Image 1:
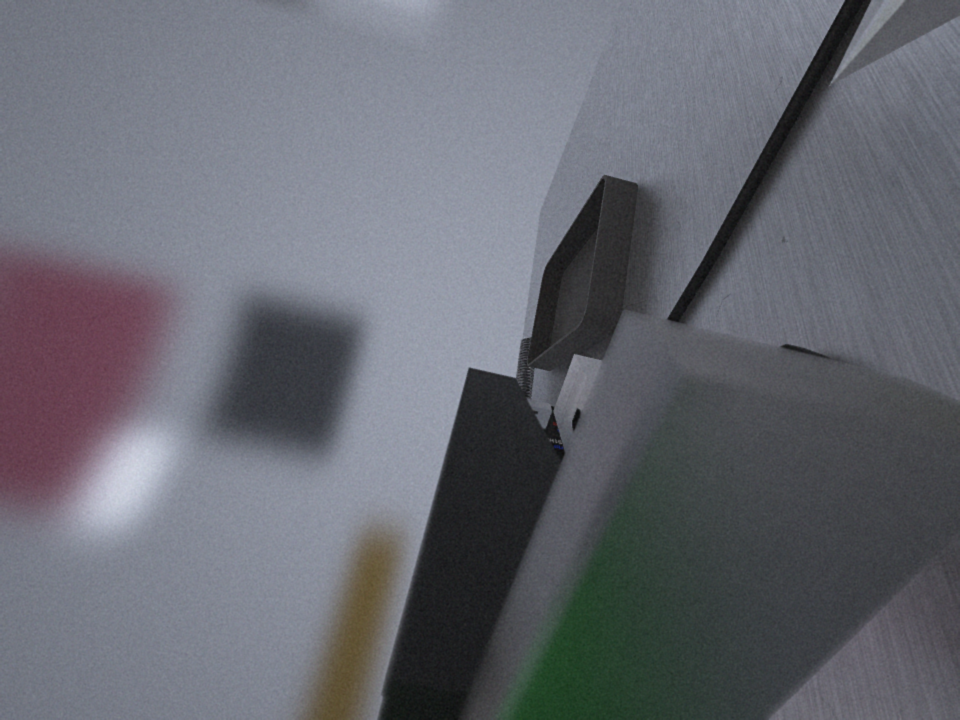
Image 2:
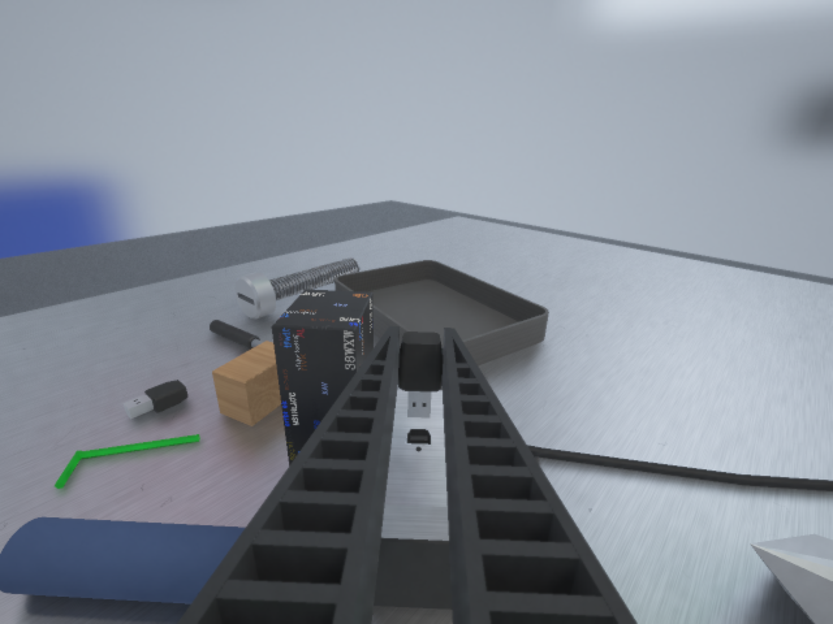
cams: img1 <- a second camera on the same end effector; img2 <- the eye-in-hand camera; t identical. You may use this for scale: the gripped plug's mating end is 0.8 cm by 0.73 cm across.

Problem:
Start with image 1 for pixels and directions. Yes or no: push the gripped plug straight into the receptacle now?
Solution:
Yes. It's lined up and straight, so guide it straight in.
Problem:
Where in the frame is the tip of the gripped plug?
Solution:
(547, 414)
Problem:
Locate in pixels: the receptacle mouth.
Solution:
(576, 420)
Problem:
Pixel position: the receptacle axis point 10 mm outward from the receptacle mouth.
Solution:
(551, 414)
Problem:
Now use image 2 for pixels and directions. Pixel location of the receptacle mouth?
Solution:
(419, 436)
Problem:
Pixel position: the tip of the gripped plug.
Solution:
(419, 411)
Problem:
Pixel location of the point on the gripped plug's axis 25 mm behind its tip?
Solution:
(421, 350)
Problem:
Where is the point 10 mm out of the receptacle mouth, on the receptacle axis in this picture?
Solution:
(419, 414)
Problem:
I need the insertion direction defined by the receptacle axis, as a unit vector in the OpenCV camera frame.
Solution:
[-0.02, 0.92, 0.40]
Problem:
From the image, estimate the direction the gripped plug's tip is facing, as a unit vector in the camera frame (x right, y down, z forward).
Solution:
[-0.02, 0.92, 0.40]
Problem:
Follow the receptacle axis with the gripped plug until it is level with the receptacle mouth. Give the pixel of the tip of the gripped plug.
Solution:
(418, 436)
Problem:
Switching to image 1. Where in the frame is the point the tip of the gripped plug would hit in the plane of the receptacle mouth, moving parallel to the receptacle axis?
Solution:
(576, 420)
